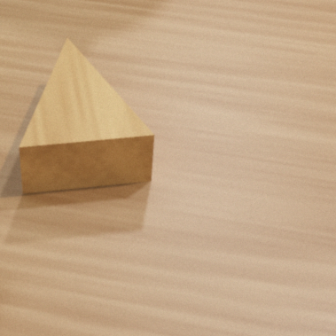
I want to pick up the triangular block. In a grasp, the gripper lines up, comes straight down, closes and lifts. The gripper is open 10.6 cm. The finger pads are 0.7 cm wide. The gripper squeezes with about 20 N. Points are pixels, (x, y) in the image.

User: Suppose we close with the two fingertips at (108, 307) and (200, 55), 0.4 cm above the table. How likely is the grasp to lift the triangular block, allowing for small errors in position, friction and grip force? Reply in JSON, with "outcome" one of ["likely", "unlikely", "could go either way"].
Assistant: {"outcome": "could go either way"}
